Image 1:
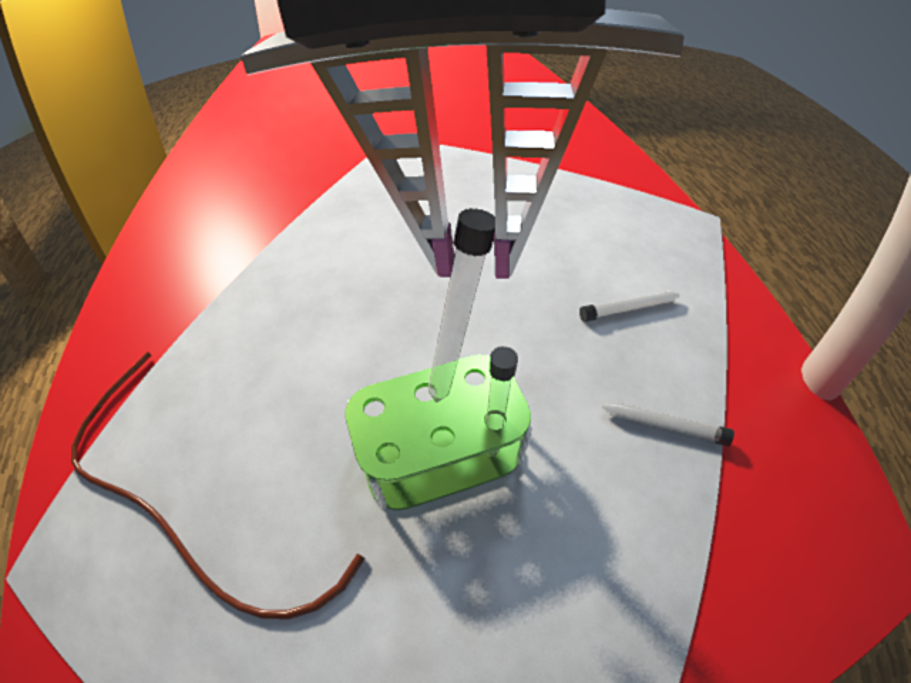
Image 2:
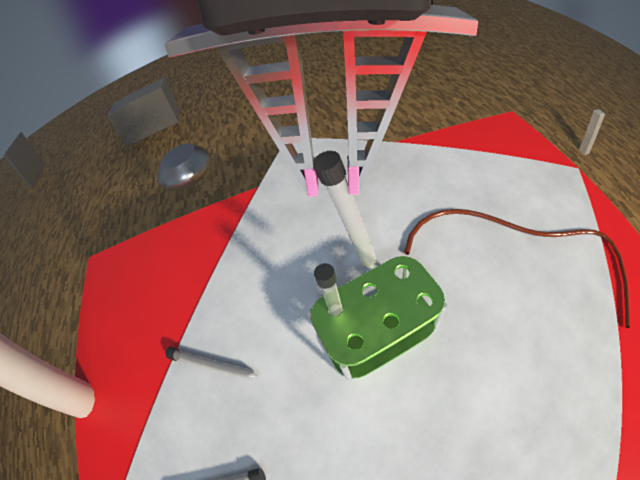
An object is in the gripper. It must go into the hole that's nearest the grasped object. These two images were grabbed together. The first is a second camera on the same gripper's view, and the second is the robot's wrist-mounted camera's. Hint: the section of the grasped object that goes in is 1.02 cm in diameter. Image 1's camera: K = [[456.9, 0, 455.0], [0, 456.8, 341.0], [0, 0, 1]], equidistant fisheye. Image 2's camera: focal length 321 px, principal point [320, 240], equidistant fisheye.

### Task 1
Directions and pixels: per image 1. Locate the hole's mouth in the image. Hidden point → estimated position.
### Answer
[442, 436]
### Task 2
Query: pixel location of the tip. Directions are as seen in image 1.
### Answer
[436, 400]
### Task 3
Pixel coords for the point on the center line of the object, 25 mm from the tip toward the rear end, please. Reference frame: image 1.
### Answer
[444, 367]
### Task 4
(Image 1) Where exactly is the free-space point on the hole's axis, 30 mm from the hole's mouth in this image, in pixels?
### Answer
[441, 406]
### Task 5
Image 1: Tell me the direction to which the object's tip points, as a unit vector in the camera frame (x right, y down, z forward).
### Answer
[-0.16, 0.66, 0.73]
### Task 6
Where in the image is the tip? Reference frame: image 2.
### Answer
[371, 266]
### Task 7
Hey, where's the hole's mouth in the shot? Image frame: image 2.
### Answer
[370, 290]
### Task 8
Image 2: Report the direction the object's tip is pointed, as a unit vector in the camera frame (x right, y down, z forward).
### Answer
[0.32, 0.53, 0.79]
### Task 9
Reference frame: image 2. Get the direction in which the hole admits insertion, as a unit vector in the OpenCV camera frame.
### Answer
[0.17, 0.60, 0.79]
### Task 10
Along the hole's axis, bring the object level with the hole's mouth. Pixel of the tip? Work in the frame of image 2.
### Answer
[372, 290]
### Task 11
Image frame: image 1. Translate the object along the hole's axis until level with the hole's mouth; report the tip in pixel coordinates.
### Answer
[438, 435]
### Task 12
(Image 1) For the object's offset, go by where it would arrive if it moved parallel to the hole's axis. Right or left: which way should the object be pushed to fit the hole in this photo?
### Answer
It should be pushed to the right.
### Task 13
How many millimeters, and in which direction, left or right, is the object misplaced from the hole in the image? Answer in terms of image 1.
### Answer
2.0 mm, left
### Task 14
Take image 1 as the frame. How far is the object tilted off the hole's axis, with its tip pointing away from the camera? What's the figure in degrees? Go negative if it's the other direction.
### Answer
-1.5
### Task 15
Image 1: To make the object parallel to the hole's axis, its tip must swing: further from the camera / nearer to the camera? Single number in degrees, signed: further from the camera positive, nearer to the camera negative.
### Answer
1.5
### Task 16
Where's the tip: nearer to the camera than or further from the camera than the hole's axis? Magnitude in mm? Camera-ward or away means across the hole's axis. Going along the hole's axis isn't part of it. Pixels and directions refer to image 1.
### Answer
0.6 mm further
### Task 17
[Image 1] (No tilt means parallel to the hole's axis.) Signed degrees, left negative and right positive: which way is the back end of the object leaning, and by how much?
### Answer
+9.4°
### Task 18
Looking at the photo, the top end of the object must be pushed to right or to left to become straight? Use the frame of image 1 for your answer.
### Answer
left
